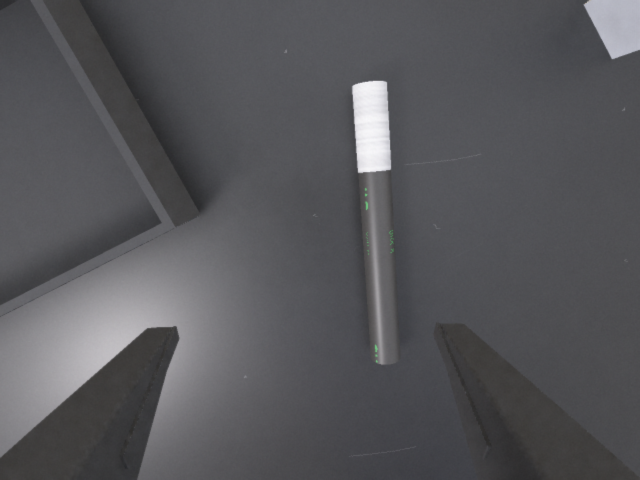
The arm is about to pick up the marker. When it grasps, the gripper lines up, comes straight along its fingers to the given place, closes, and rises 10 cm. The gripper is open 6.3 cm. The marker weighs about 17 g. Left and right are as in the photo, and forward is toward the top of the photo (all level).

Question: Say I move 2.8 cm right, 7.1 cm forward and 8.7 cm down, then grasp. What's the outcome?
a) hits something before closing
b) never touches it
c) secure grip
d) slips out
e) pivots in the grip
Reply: b

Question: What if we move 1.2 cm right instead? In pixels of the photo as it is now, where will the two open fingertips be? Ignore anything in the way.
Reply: (229, 331) and (483, 327)
